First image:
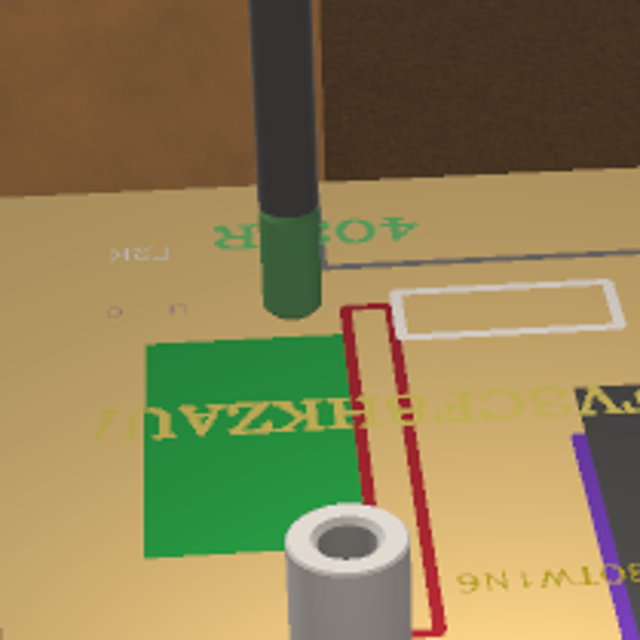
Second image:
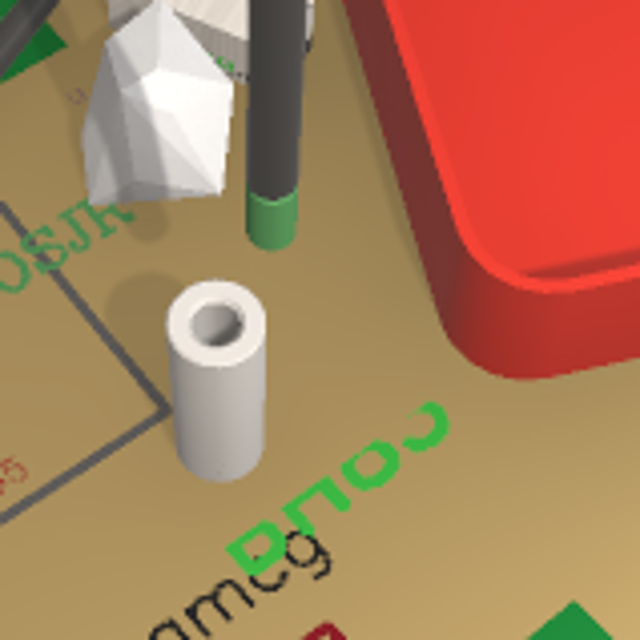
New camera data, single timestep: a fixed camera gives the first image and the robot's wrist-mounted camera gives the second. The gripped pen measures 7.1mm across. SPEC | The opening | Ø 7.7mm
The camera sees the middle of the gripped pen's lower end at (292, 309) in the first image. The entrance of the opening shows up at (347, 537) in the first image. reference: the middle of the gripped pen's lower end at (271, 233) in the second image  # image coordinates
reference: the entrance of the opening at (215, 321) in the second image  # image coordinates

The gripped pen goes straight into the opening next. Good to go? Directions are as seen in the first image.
Not yet. Move the gripped pen 5.7 mm right and 6.1 mm closer to the camera. Then slide it straight in.

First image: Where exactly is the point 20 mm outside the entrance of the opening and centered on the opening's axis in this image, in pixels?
(343, 401)

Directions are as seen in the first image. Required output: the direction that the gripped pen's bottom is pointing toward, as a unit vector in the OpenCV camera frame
[0.00, 0.85, 0.53]

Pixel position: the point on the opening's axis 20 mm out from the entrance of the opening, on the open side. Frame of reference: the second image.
(214, 257)

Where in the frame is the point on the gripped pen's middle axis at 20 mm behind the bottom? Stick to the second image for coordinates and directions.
(273, 155)

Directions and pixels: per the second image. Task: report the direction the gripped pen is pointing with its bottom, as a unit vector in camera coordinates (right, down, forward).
[-0.05, 0.68, 0.73]

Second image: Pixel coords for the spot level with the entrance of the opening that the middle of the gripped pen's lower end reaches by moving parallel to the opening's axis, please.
(268, 331)

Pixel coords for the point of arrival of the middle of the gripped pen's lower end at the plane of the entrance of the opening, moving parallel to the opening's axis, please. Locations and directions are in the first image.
(301, 511)
